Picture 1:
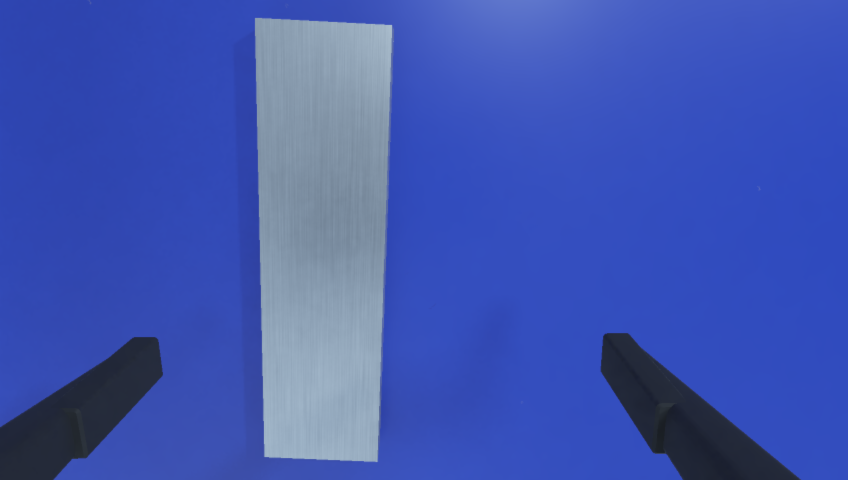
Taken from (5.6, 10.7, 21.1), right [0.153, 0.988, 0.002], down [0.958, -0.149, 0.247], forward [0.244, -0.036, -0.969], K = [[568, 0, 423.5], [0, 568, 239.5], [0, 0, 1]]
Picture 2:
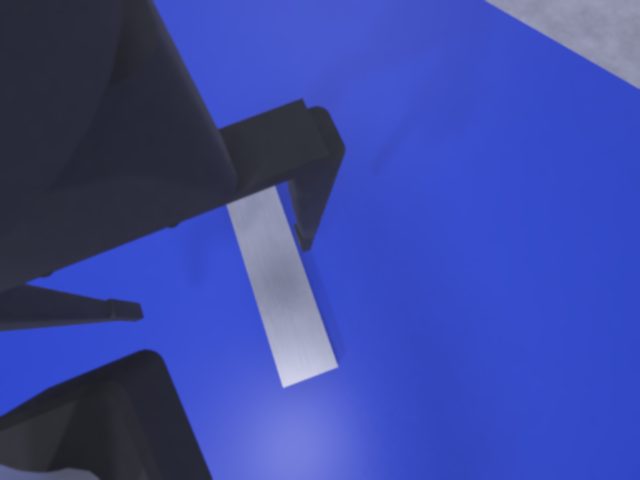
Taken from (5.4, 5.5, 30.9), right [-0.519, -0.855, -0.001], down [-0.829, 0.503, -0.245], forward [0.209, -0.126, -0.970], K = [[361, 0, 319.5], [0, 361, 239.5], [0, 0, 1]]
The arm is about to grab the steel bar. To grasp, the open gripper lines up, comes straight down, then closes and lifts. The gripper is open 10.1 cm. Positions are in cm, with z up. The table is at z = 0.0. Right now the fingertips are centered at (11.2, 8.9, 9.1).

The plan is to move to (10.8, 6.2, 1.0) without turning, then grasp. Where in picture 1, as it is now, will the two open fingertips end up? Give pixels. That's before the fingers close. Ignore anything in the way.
(185, 261) and (460, 259)

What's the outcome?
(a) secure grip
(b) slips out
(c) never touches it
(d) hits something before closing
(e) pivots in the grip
a

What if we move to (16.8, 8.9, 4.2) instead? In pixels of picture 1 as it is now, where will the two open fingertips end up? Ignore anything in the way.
(270, 444) and (570, 441)

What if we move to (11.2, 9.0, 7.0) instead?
(199, 322) and (582, 318)

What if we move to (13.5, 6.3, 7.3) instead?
(119, 419) and (490, 416)

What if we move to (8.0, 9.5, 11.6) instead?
(79, 252) and (666, 247)
